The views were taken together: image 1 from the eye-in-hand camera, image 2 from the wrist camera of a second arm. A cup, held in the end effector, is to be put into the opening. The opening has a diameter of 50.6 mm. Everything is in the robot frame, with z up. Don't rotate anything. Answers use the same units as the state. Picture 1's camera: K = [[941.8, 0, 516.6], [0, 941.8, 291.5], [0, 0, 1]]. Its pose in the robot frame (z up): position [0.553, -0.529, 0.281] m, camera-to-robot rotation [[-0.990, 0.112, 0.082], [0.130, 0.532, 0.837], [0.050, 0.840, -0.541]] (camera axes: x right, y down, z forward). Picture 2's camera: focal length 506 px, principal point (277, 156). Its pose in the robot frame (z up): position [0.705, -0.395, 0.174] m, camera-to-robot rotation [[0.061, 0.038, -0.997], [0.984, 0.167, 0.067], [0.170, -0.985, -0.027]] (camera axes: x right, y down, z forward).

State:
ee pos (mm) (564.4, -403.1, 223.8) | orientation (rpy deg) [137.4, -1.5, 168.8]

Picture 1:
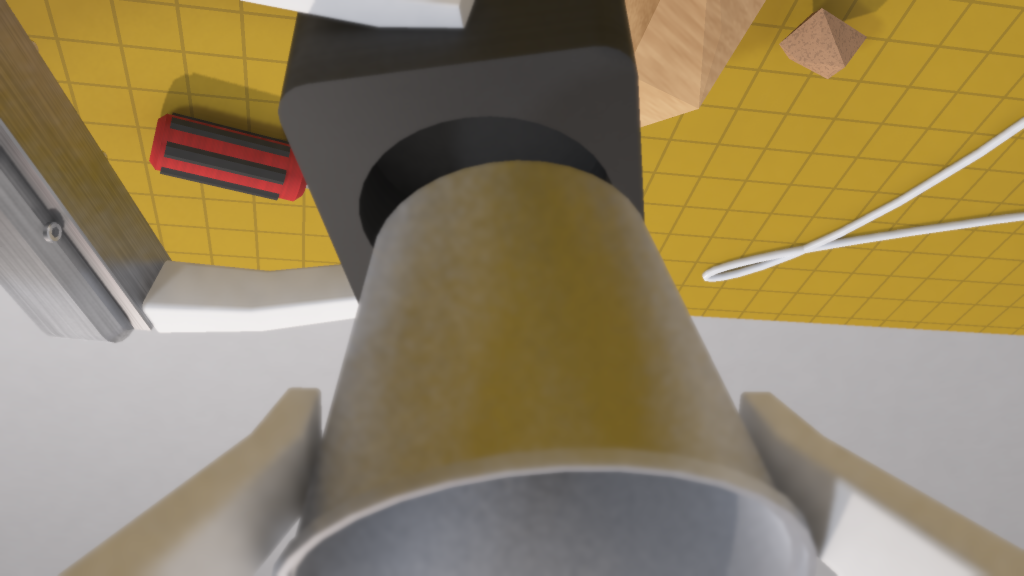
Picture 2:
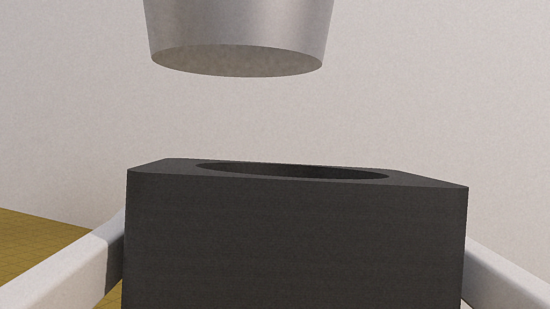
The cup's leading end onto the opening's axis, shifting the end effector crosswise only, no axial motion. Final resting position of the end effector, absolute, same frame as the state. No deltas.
(570.7, -387.4, 225.6)
